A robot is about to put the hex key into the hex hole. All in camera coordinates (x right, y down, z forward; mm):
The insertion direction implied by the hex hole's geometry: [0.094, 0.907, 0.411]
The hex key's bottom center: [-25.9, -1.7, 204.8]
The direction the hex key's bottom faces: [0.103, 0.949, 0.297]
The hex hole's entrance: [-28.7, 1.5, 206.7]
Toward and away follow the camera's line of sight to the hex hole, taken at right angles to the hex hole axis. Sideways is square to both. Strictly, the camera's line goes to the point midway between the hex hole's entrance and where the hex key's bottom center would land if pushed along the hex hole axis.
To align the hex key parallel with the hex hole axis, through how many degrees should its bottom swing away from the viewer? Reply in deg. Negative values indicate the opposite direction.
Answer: 7
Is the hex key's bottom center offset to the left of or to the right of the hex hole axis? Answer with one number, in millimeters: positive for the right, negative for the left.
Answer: 3.0
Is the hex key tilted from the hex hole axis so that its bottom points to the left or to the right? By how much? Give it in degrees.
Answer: left, 1°
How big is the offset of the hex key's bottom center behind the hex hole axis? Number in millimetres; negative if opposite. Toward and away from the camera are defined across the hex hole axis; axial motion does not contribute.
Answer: -1.0
